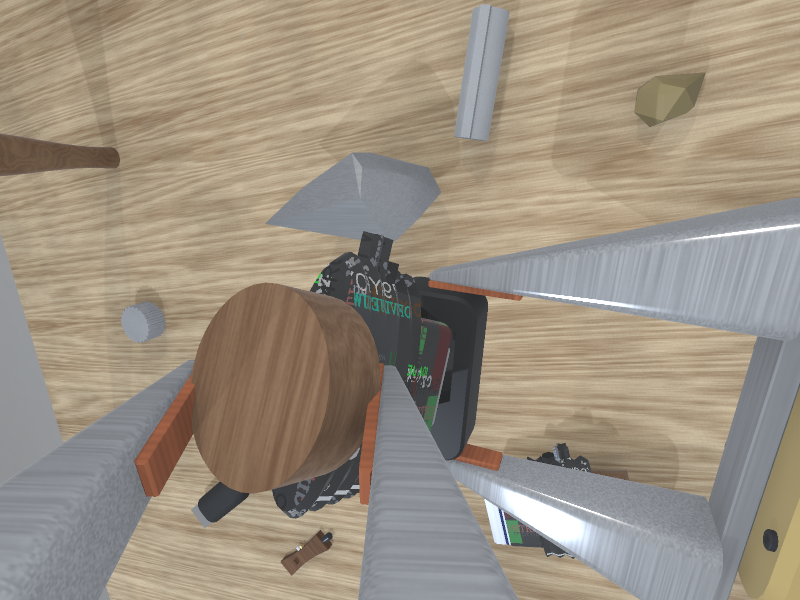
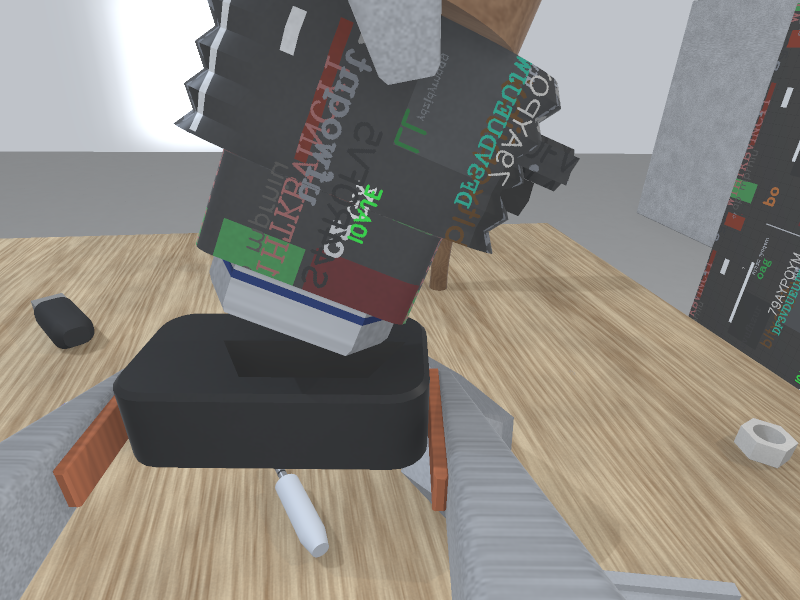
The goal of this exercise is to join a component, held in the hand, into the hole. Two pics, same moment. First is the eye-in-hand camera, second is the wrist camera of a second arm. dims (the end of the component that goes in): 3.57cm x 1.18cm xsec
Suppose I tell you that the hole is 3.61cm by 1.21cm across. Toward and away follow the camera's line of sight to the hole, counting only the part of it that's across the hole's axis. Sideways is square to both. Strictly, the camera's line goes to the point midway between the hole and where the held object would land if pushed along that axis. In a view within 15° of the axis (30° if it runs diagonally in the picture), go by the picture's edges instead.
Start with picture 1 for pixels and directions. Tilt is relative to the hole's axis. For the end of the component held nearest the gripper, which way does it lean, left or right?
left

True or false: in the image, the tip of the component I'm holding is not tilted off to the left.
True

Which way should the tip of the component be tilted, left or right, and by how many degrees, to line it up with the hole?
Left, 19 degrees

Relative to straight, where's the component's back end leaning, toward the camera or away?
It's leaning toward the camera.

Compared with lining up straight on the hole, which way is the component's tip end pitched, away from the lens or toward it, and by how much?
Away from the lens, 15°

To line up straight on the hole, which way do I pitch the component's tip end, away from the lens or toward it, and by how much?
Toward the lens, 15°

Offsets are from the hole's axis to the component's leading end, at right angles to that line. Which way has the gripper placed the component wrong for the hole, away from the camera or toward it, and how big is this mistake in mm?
Away from the camera, 2.2 mm.
